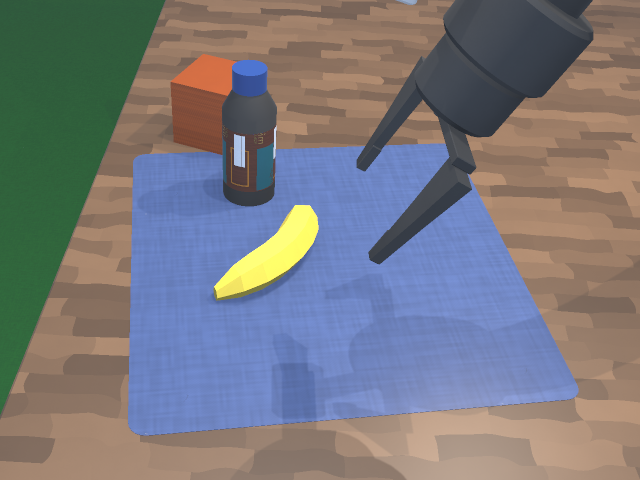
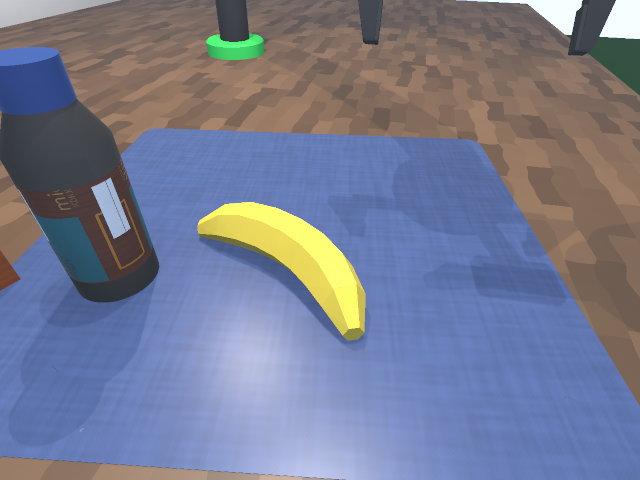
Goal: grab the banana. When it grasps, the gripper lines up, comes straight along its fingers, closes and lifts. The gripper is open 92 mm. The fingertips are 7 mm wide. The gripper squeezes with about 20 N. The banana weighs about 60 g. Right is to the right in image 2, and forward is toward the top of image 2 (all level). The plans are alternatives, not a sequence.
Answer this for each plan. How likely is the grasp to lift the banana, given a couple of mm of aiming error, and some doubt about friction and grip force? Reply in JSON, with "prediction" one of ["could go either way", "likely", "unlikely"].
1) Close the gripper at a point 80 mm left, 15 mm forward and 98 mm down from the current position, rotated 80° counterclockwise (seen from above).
{"prediction": "unlikely"}
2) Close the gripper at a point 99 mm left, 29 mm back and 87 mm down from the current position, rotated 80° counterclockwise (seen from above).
{"prediction": "could go either way"}
